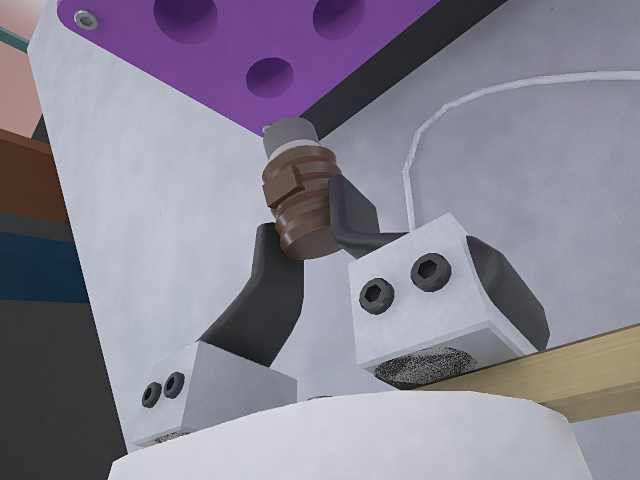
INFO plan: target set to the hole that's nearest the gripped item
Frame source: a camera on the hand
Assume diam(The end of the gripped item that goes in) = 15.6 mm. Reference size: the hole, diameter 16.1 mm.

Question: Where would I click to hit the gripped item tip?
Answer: (288, 135)

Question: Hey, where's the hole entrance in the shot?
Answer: (270, 79)

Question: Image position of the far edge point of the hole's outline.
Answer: (275, 97)

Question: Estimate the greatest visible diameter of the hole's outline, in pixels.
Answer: 49

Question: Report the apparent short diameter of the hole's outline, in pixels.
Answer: 40

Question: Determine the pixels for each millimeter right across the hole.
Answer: 3.1

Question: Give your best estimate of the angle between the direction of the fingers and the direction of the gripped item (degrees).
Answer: 24

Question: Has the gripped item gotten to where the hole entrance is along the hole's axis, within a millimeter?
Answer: no

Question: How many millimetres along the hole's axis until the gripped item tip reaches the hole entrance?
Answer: 26 mm

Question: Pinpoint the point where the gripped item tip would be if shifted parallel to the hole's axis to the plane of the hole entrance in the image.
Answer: (270, 72)

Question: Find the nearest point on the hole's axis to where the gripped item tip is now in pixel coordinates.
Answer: (288, 141)

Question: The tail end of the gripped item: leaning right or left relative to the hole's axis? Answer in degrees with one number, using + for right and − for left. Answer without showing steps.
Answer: 1

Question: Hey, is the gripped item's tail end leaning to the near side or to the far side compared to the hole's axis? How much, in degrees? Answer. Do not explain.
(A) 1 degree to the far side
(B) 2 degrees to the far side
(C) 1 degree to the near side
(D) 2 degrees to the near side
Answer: B

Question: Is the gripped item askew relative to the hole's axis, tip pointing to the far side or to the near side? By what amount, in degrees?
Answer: 2 degrees to the near side

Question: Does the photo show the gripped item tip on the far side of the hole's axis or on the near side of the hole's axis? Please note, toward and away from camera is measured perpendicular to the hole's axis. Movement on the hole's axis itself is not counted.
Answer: near side

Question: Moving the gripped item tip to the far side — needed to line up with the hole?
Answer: yes
